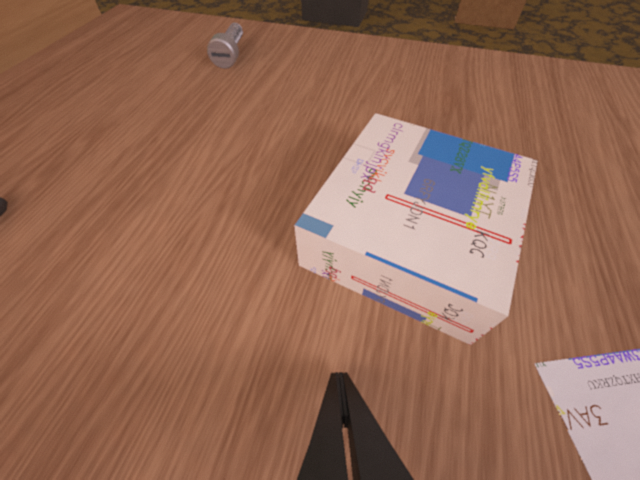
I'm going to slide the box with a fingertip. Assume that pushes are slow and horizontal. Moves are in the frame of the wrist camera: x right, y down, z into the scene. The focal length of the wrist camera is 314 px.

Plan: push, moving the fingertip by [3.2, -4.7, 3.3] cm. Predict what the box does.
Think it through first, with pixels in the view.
The push goes from [338, 377] to [388, 277].
In the view, it goes mostly up.
The center of mass is at [416, 213]. Projected to the push's height, it's at [411, 228].
The push's line passes through the center of mass.
Pushing up, through the center of mass, slides it with almost no turn.
Answer: It slides along with almost no turn.
